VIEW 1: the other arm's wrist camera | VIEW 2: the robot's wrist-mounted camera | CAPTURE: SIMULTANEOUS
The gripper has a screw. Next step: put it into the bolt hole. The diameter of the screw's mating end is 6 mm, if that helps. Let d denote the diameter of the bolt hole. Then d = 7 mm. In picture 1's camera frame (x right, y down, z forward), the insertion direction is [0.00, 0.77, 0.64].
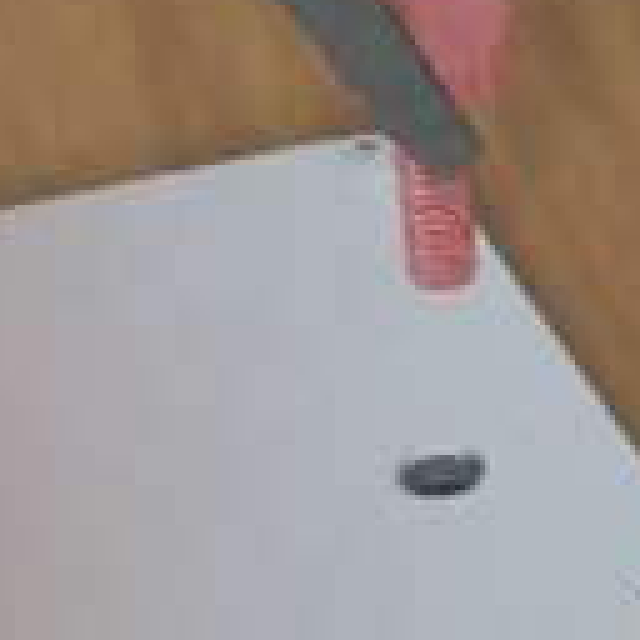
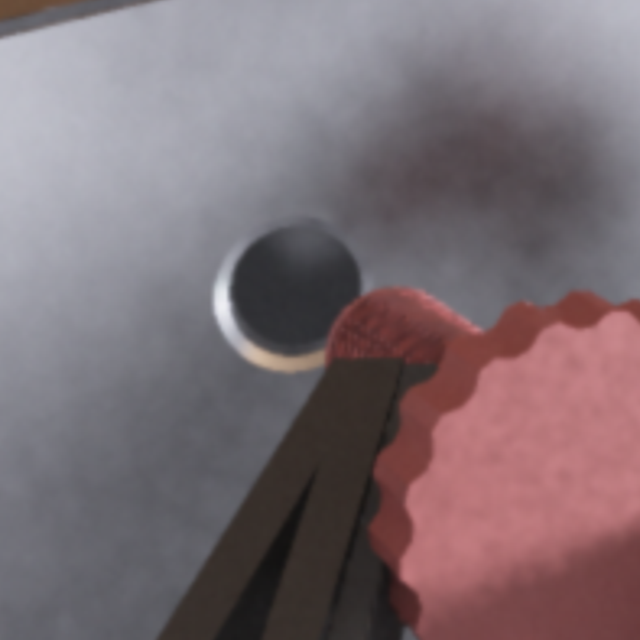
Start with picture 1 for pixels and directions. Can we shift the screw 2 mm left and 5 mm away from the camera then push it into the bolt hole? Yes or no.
No. Swing the screw's rear end 16° away from the camera, pivoting on its tip. Then make that move, and slide it straight in.
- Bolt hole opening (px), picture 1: x=440, y=471
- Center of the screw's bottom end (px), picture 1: x=442, y=269
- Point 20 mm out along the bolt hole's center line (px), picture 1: x=420, y=275
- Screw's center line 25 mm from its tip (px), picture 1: x=419, y=45
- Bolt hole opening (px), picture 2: x=294, y=293
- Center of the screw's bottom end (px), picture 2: x=388, y=350
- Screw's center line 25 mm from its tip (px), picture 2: x=575, y=497
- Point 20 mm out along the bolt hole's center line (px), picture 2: x=276, y=378
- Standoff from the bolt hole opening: 23 mm
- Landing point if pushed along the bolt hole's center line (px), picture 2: x=391, y=256
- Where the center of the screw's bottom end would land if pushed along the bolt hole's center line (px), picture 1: x=465, y=500
